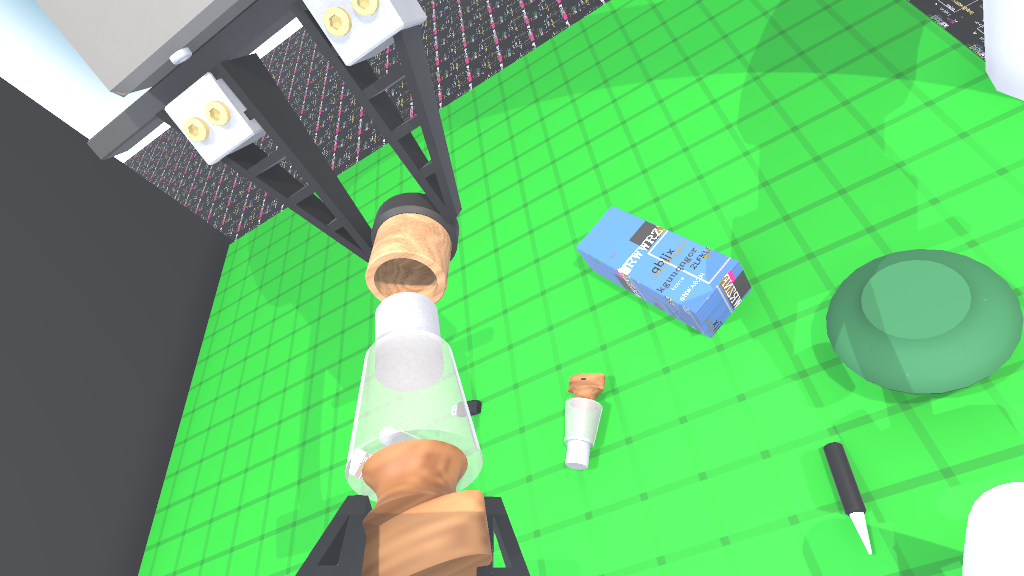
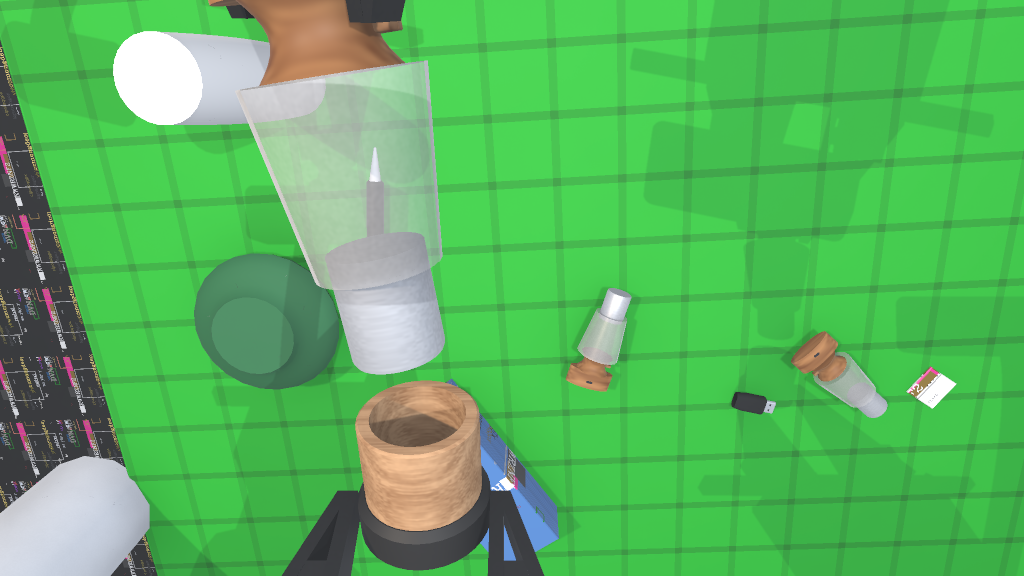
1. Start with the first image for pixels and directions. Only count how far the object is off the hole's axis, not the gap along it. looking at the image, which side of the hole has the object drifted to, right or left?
right
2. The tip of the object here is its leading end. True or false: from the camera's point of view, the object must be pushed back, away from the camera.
True
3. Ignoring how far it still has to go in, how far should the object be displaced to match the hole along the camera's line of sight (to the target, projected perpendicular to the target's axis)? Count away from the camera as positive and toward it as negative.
+1.2 mm
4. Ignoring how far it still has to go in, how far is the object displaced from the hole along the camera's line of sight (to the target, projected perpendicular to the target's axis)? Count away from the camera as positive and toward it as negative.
-1.2 mm
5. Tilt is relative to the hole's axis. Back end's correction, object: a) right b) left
b
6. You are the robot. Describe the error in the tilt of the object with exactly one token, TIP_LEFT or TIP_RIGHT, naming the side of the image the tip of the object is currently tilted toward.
TIP_LEFT
